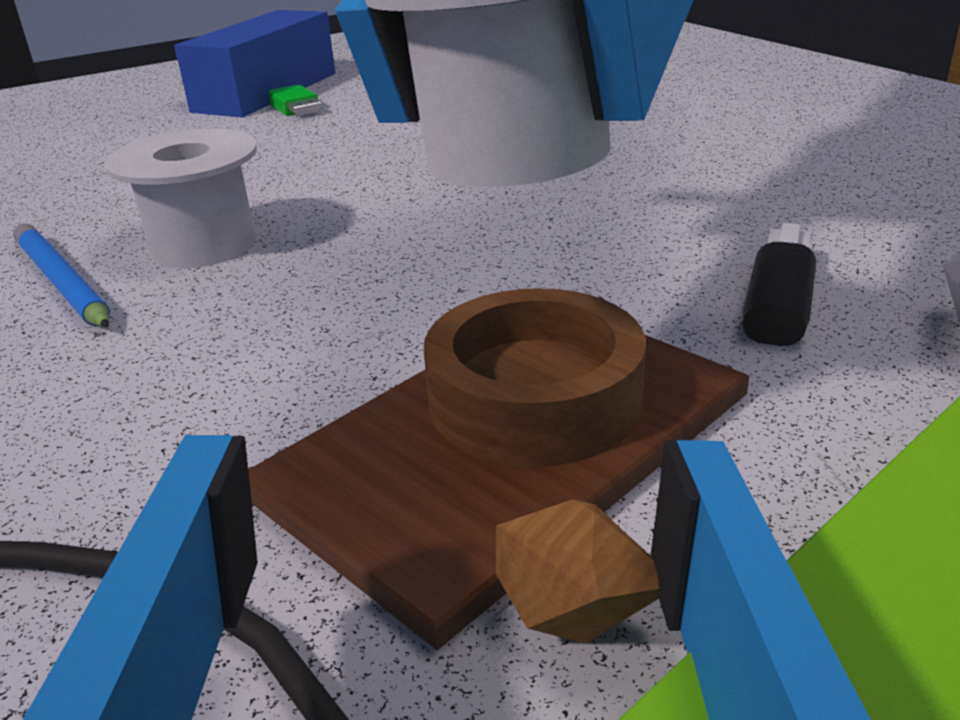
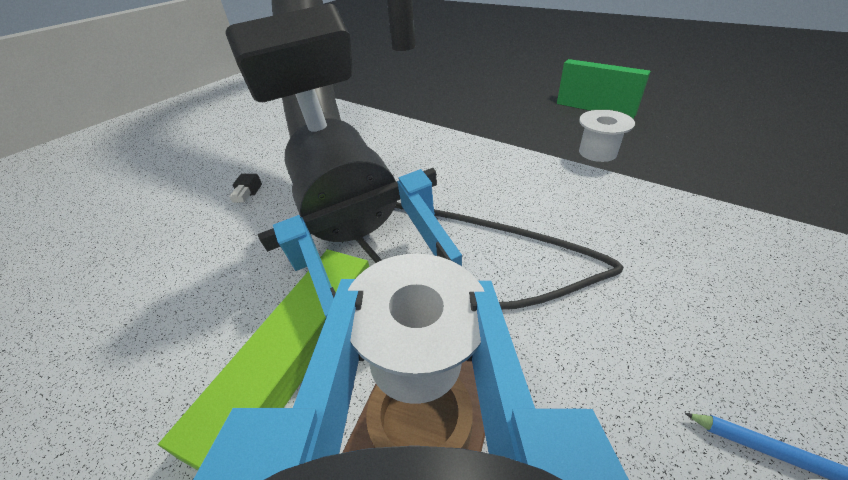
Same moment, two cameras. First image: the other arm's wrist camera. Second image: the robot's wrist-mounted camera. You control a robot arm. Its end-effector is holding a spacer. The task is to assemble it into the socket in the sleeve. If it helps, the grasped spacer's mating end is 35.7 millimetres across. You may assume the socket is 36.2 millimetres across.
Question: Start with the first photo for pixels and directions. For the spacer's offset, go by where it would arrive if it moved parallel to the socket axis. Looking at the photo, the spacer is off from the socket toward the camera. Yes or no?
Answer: Yes
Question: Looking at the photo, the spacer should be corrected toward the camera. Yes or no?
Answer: No
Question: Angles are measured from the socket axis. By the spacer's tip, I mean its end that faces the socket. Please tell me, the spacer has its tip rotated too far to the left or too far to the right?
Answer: Too far to the right.
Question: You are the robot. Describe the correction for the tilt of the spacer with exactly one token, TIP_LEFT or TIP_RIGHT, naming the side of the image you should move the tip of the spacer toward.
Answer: TIP_LEFT
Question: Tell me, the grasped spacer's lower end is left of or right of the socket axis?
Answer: Left
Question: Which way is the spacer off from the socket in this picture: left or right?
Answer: left
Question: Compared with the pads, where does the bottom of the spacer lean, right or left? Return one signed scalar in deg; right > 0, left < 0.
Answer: 0
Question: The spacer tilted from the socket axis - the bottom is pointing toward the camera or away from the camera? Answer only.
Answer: Toward
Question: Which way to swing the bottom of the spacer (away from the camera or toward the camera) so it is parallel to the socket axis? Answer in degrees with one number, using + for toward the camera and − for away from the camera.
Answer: -2
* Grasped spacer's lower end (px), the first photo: [518, 155]
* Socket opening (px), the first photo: [533, 339]
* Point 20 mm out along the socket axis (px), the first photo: [531, 257]
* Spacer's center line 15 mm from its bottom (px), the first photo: [510, 77]
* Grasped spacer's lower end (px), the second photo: [415, 358]
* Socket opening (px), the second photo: [419, 410]
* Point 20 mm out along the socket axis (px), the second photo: [416, 390]
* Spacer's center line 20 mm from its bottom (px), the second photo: [416, 328]
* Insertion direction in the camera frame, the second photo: [0.06, 0.73, 0.68]
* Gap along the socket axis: 43 mm
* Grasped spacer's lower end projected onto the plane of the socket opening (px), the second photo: [422, 406]
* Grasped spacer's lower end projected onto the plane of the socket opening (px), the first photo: [524, 342]
